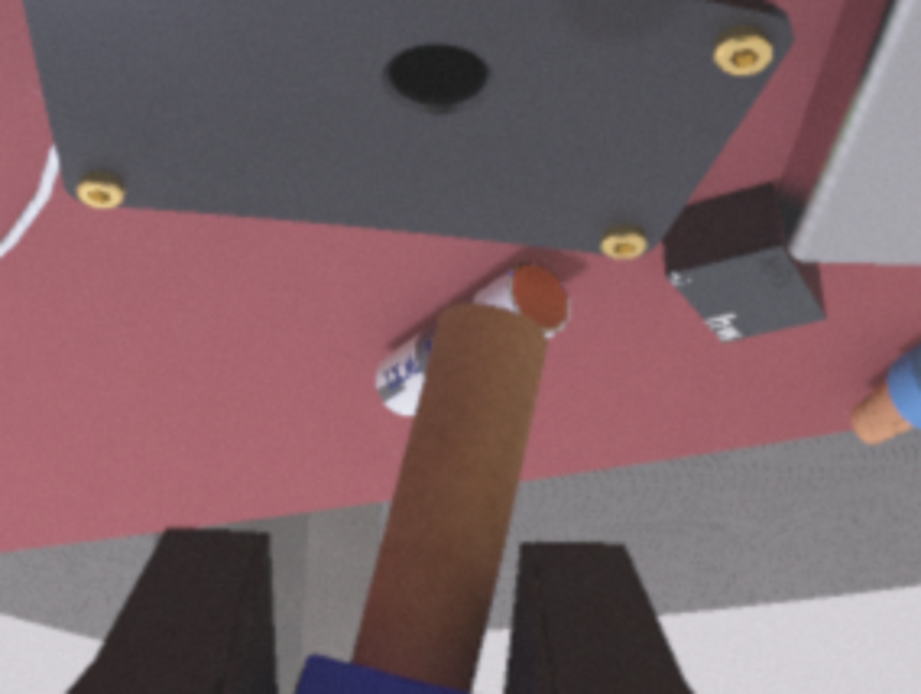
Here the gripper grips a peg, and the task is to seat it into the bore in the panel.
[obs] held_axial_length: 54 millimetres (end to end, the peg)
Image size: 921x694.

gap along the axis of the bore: 32 mm
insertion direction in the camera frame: [0.03, -0.93, 0.36]
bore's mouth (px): (437, 80)
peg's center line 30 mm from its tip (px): (423, 628)

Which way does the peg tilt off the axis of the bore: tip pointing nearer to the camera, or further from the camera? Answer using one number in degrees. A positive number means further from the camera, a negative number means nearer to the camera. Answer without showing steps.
1.6

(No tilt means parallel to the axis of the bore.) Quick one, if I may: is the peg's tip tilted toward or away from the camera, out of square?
Away
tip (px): (493, 332)

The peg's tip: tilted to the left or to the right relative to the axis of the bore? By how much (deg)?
right, 11.6°
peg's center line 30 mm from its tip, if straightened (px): (491, 637)
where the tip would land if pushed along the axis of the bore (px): (491, 80)
